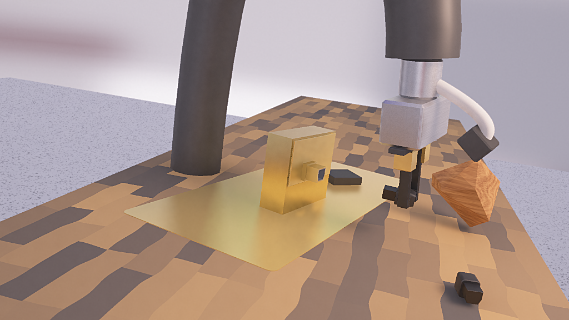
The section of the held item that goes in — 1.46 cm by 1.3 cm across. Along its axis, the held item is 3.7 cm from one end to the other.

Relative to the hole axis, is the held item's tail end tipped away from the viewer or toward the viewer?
Away

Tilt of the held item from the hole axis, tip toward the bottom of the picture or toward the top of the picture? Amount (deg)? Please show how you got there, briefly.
Tip at [383, 191]
30 mm back along its center line: [408, 197]
If it were straight, that would be at [407, 198]
The difference has a component of 1.4 px toward the top of the picture
At about 0.86 px/mm, that's 1.4 / 0.86 = 1.6 mm
Its tail end leans asin(1.6 / 30) = 3° that way, so its tip points toward the bottom of the picture
Answer: 3° down
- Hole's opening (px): [321, 174]
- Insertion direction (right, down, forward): [-0.82, -0.24, 0.53]
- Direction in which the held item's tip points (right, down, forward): [-0.94, -0.22, 0.25]
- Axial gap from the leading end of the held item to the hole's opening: 85.2 mm
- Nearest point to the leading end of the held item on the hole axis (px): [382, 193]
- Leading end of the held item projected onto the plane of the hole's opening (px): [321, 173]
